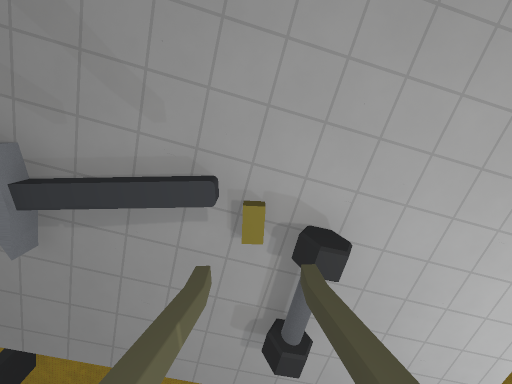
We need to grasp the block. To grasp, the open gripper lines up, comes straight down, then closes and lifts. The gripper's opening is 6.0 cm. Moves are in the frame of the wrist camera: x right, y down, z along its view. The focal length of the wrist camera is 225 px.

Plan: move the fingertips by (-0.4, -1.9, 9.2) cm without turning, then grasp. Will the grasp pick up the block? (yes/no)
yes

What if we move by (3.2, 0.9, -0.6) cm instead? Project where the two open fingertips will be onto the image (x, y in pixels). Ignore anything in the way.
(258, 291) and (351, 290)

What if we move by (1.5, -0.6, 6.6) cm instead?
(239, 243) and (302, 242)
